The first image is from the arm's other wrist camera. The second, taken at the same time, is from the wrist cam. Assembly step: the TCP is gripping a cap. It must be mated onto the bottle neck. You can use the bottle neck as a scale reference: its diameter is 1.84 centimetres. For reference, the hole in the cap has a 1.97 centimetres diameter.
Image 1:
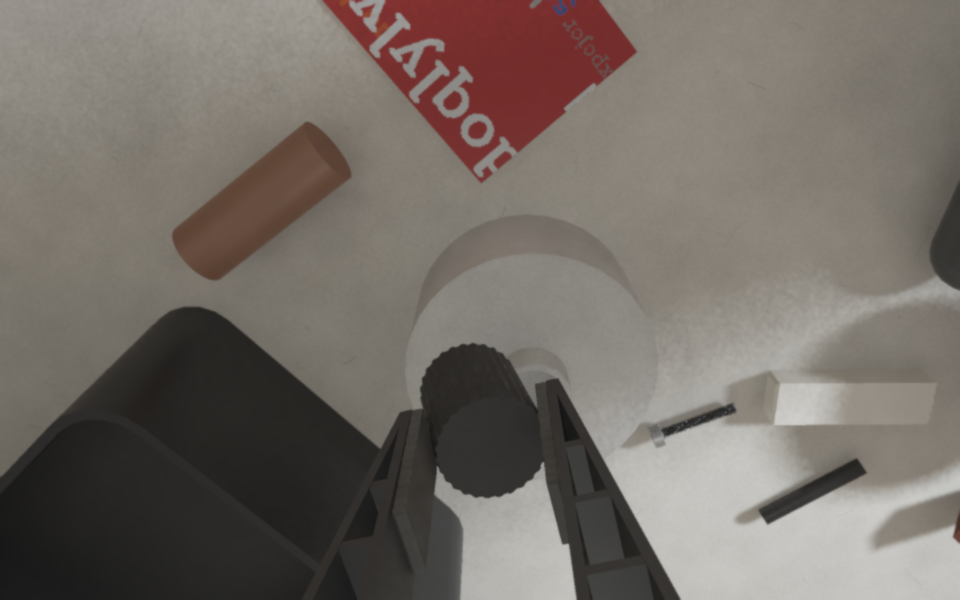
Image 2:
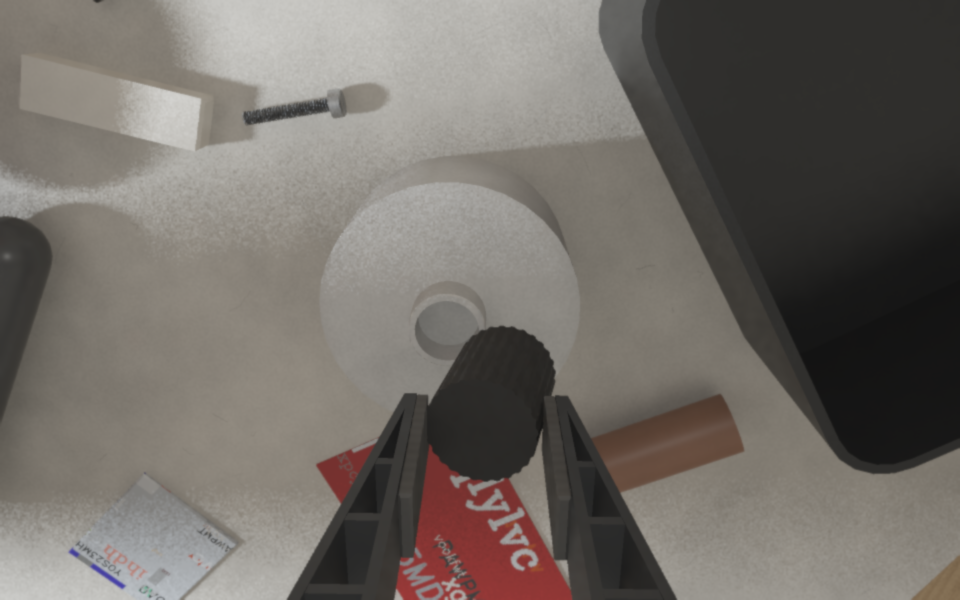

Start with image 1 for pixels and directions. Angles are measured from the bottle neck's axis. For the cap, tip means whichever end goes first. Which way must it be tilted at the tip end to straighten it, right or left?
right
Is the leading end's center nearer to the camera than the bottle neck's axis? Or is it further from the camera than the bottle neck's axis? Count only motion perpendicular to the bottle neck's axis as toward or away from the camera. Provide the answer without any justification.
nearer
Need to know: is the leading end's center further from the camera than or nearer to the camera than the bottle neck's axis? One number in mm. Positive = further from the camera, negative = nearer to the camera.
-5.3
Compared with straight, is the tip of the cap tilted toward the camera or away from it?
The tip is tilted 2° away from the camera.
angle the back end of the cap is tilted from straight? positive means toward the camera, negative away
+2°
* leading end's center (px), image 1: (469, 388)
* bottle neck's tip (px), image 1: (533, 398)
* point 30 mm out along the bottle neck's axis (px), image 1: (541, 469)
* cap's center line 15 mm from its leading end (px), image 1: (480, 418)
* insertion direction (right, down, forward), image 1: [0.01, -0.37, 0.93]
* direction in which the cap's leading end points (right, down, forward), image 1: [-0.18, -0.32, 0.93]
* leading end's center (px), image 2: (506, 371)
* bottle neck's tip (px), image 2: (446, 331)
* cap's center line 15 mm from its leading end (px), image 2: (493, 401)
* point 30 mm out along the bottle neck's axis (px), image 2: (438, 390)
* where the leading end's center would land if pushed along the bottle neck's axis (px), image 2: (505, 364)
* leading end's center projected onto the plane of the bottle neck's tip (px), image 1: (469, 380)
